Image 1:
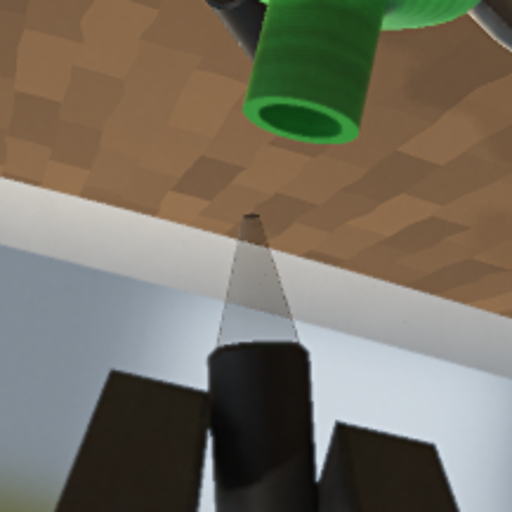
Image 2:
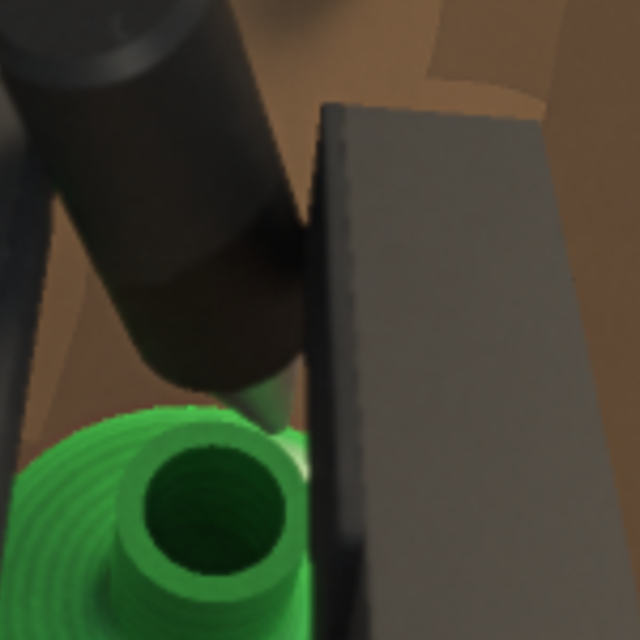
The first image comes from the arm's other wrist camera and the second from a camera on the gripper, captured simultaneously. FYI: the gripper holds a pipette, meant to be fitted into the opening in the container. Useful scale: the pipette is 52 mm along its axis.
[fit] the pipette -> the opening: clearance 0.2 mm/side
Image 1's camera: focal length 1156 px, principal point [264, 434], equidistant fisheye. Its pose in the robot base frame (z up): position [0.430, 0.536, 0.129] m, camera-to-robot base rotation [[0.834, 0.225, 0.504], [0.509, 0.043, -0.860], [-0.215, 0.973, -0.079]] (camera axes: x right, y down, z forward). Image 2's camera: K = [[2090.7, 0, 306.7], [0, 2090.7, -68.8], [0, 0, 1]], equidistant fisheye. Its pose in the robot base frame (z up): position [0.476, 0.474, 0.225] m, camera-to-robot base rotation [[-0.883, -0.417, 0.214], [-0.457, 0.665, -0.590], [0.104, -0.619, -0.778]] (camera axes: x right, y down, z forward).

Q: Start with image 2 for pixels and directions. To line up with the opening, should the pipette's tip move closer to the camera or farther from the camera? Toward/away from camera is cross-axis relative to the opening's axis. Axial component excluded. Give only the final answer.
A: closer
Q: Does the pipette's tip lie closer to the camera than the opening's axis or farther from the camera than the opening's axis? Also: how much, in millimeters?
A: farther, 2 mm
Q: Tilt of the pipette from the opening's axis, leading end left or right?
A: right
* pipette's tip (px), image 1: [250, 216]
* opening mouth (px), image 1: [300, 121]
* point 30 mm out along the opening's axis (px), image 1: [248, 352]
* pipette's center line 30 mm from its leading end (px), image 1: [264, 458]
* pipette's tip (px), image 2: [274, 422]
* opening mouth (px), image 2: [214, 509]
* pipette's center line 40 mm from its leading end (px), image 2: [142, 105]
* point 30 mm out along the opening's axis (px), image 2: [246, 326]
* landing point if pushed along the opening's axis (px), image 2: [259, 494]
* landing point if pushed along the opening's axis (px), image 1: [273, 119]
